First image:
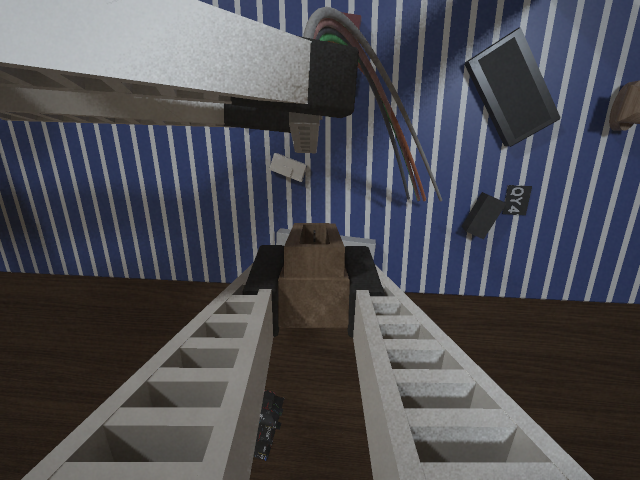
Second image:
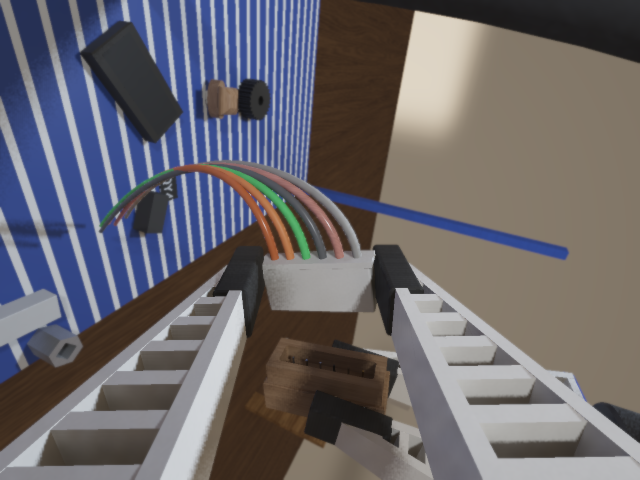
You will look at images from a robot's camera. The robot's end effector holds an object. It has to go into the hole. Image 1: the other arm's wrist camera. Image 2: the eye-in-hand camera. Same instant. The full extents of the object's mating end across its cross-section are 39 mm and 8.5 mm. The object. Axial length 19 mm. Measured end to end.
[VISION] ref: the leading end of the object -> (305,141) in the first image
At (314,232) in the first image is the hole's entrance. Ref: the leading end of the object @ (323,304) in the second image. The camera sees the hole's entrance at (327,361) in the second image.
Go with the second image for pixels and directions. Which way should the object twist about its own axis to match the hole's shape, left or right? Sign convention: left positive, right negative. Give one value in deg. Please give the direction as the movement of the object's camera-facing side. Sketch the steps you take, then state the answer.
Across its leading end, its midline runs from (275,304) to (376,305)
Matched to the hole, that would run from (275,303) to (376,306)
So it's rolled about 1° right
Answer: 1
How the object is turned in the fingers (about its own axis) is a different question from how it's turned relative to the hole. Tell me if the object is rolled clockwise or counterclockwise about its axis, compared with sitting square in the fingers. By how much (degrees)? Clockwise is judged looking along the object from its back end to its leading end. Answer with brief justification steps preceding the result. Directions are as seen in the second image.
Across its leading end, its midline runs from (275,304) to (376,305)
Square in the fingers, that would run from (271,312) to (376,297)
So it's rolled about 16° clockwise
Answer: Clockwise, 16°
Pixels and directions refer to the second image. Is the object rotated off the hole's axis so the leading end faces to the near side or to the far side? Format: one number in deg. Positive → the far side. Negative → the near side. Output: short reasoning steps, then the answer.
If it were straight, the object would be seen about 54° from end-on
It's seen about 57° from end-on
Its back end leans 57 - 54 = 3° to the far side, so its leading end points to the near side
Answer: -3
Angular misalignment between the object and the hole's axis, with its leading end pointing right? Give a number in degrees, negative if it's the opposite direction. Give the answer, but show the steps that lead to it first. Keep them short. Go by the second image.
Leading end at (323,304)
10 mm back along its center line: (319,281)
If it were straight, that would be at (322,281)
The difference has a component of 3.8 px left
At about 2.81 px/mm, that's 3.8 / 2.81 = 1.4 mm
Its back end leans asin(1.4 / 10) = 8° that way, so its leading end points right
Answer: 8
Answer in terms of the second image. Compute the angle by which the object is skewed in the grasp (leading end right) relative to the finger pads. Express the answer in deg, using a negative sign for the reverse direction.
9
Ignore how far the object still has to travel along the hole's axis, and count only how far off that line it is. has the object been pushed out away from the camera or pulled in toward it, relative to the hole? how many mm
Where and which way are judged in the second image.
pulled in toward the camera, 3.4 mm
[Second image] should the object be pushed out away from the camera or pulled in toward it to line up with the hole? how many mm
pushed out away from the camera, 3.4 mm
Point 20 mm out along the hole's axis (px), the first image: (315,174)
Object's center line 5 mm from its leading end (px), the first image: (305,125)
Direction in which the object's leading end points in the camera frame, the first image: [-0.03, 1.00, 0.05]
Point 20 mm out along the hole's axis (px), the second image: (326,322)
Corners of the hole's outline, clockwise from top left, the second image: (286,345), (376,362), (373,379), (278,360)
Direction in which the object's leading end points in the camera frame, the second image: [0.16, 0.91, 0.37]
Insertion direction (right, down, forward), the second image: [0.02, 0.90, 0.43]
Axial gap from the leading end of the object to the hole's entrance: 31.0 mm
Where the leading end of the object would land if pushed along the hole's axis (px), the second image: (324,367)
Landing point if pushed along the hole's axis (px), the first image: (304,232)
